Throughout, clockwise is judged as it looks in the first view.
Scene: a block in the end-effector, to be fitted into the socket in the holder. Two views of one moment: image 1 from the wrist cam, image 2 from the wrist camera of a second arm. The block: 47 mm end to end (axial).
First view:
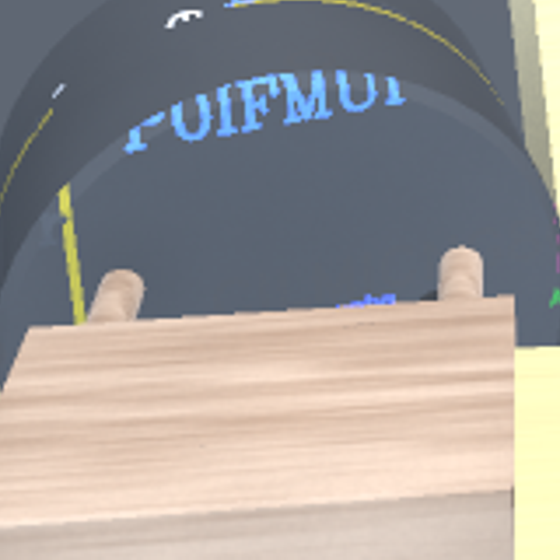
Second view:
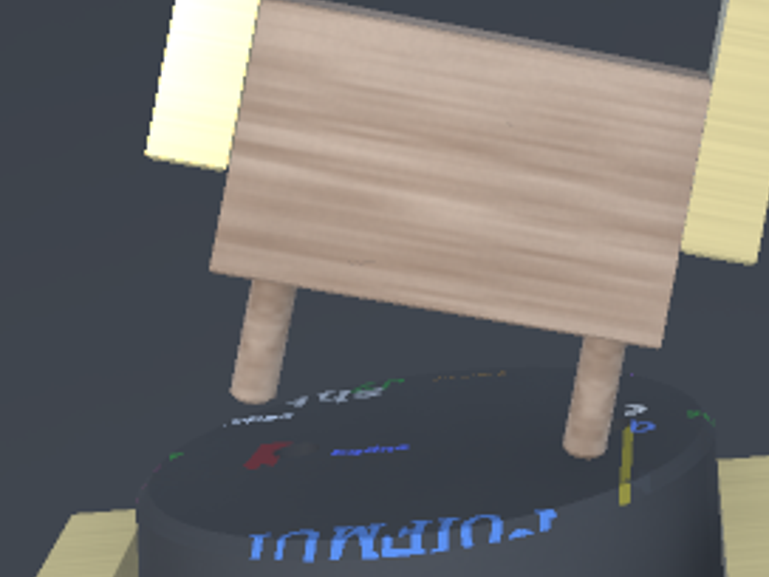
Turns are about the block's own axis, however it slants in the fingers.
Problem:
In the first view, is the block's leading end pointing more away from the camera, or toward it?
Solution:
Away
